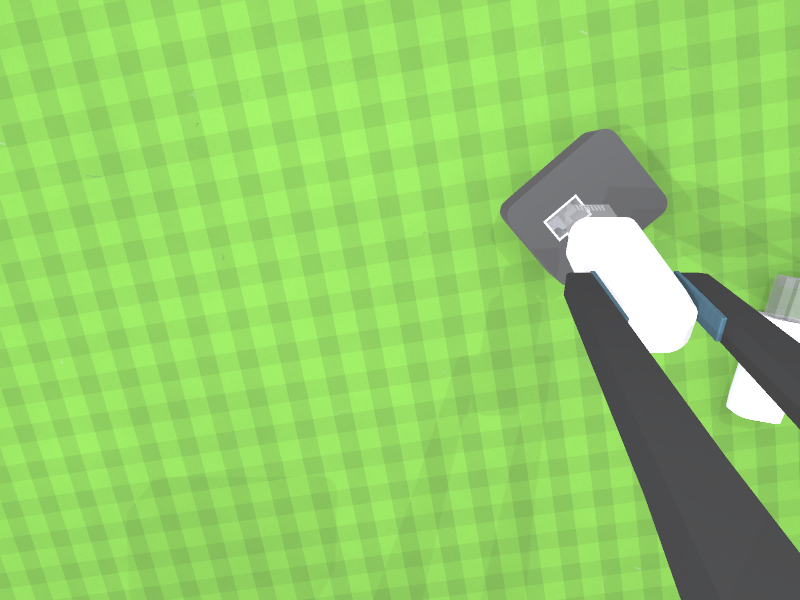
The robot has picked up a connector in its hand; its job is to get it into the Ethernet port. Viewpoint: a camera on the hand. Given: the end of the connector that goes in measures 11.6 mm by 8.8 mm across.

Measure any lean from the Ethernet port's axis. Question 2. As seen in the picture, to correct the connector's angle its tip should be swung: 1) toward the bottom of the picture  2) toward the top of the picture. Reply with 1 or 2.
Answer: 1
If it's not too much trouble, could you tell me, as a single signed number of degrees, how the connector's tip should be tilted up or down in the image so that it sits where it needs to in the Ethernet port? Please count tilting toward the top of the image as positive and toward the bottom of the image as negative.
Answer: -21°
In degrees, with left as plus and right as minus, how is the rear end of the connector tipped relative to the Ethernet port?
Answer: -2°
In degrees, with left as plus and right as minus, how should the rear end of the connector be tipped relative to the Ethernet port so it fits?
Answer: +2°
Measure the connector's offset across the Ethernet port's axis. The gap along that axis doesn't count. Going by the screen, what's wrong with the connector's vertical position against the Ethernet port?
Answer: It's high
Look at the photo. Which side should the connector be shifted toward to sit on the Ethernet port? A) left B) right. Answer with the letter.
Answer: B
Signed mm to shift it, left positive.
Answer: -3 mm
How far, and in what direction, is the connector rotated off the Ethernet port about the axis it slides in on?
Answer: 42 degrees clockwise
